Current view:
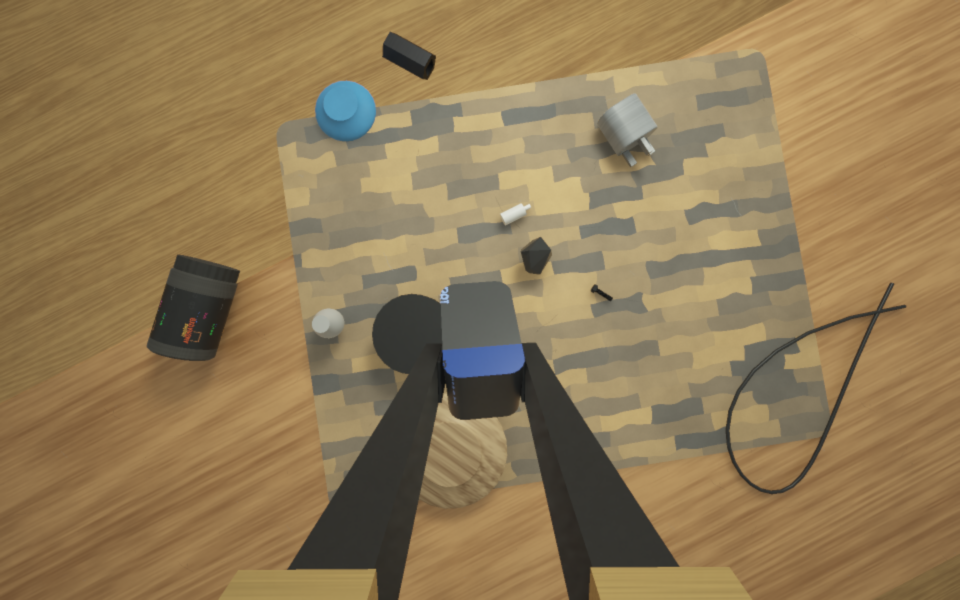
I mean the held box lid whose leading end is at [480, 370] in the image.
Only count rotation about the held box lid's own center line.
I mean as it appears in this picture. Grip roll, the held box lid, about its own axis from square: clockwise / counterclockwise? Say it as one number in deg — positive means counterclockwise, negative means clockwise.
+5
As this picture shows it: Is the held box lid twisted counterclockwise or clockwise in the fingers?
Counterclockwise
